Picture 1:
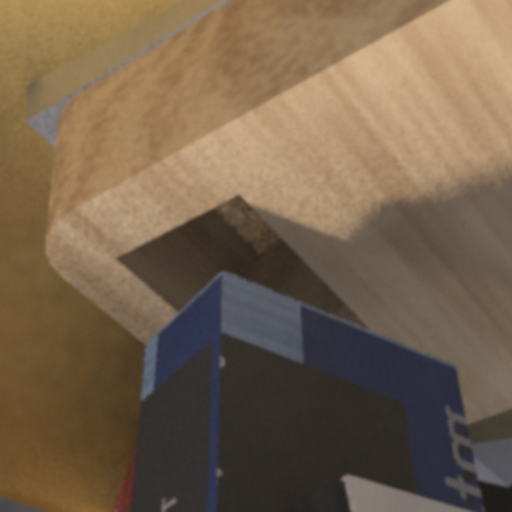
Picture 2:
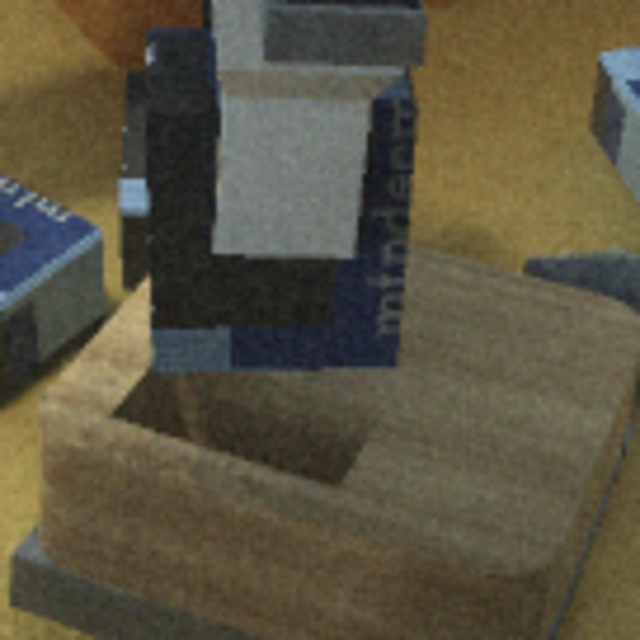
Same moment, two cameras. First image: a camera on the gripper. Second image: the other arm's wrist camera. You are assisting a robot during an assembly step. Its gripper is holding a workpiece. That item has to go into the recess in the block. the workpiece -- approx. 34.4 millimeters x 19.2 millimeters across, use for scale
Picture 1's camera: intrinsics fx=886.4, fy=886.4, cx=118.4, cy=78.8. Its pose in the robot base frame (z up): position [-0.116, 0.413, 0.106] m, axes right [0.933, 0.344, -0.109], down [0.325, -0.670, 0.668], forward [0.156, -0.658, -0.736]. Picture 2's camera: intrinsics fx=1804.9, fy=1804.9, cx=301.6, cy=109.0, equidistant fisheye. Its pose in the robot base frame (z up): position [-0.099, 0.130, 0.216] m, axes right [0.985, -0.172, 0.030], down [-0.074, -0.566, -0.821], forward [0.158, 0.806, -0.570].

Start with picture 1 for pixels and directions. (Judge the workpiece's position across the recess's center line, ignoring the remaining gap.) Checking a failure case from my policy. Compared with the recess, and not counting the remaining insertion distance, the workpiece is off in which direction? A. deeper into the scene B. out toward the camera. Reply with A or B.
B

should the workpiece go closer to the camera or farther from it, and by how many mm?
farther from the camera, 2 mm

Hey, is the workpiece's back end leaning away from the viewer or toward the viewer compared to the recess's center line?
Away

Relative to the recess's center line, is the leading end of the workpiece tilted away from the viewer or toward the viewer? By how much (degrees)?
Toward, 3 deg

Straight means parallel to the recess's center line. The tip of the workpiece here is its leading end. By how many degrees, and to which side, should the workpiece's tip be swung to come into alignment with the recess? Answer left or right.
6 degrees, left

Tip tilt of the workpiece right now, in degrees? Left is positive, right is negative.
-6°

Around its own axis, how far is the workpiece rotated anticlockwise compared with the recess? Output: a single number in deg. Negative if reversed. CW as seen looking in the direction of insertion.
25

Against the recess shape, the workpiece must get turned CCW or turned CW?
CW
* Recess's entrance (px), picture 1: (247, 295)
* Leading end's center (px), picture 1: (297, 347)
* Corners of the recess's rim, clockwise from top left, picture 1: (115, 258), (239, 194), (371, 330), (255, 378)
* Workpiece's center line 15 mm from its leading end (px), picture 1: (303, 461)
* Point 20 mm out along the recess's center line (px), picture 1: (265, 425)
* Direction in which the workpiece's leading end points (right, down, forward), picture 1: [0.11, -0.66, 0.74]
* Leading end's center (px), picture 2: (271, 331)
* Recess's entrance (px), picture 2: (248, 413)
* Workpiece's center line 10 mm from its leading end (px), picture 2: (273, 278)
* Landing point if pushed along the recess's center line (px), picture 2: (266, 392)
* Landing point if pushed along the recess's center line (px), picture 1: (285, 280)
